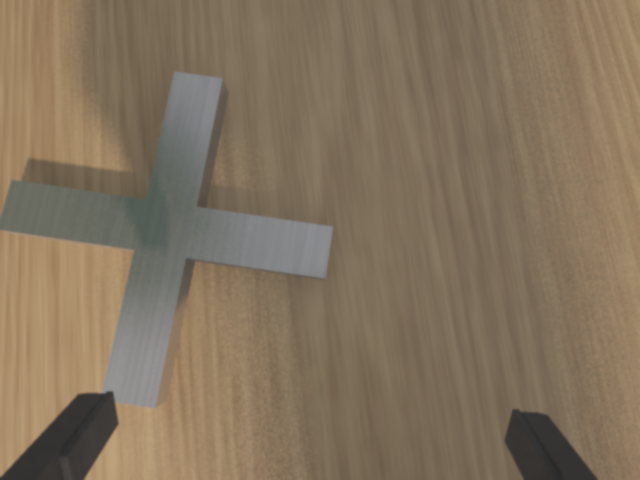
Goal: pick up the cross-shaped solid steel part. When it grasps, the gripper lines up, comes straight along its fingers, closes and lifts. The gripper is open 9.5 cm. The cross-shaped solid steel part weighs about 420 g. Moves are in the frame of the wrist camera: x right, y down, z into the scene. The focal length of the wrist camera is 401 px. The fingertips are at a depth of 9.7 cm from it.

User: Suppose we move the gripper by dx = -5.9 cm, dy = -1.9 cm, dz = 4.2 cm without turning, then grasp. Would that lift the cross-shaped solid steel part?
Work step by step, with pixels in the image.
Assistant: Open fingertips: (9, 302) and (282, 314)
Their height above the table: 1.9 cm
Way in: clear.
Between the pads: nothing. They close 0.5 cm short of it.
Answer: No

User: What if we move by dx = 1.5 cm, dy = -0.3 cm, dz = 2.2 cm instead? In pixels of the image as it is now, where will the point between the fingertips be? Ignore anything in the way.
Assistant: (364, 372)

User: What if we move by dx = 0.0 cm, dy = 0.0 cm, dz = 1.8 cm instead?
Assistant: (313, 388)

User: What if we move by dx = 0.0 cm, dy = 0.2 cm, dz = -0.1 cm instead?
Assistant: (312, 427)

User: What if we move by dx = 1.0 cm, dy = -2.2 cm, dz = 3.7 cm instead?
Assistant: (342, 302)

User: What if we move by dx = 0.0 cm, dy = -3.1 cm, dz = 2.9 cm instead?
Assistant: (314, 276)

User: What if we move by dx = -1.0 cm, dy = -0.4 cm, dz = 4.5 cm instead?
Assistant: (286, 350)

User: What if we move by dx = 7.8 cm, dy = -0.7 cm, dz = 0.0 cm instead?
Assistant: (634, 385)
